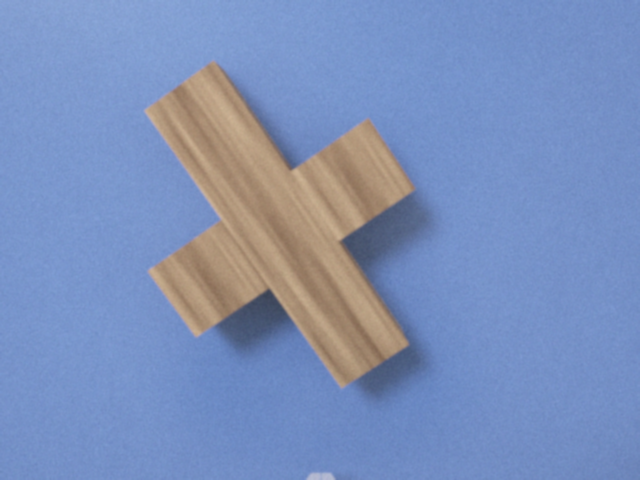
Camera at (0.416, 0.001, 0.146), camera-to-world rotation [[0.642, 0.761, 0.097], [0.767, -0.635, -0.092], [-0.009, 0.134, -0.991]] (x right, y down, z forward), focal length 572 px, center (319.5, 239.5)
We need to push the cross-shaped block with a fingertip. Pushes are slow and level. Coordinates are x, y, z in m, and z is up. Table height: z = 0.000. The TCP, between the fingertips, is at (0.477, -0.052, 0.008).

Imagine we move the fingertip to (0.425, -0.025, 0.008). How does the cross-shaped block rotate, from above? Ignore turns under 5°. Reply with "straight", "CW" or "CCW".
straight

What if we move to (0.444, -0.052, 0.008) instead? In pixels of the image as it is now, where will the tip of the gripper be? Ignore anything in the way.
(236, 385)
